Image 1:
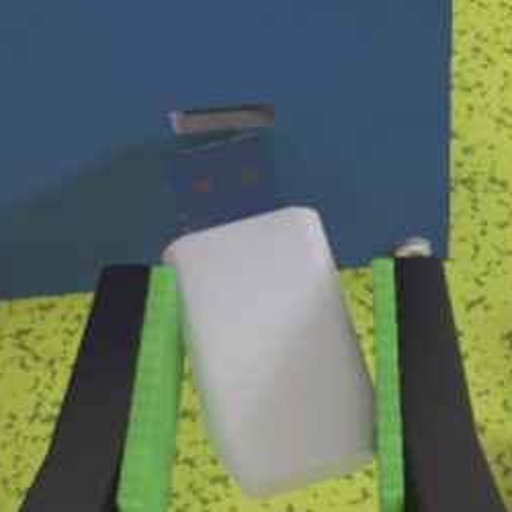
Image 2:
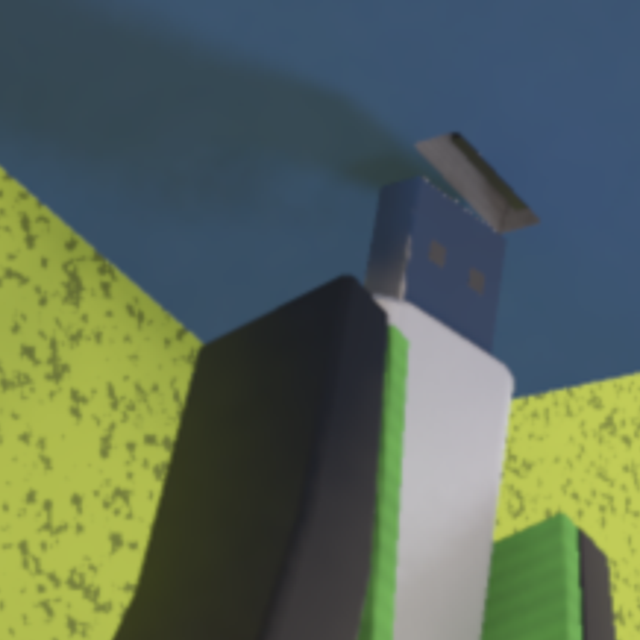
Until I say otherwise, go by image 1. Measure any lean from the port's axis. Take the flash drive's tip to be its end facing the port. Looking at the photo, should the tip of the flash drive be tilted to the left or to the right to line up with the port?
To the right.
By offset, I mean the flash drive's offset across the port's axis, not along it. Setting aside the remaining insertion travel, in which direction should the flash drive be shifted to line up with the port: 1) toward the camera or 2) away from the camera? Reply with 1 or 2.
1
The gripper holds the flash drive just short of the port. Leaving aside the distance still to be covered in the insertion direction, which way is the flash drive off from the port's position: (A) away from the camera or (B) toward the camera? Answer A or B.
A
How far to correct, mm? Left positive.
-1 mm
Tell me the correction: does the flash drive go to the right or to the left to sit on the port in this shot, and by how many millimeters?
To the right, 1 millimeter
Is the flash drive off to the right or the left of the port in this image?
The left
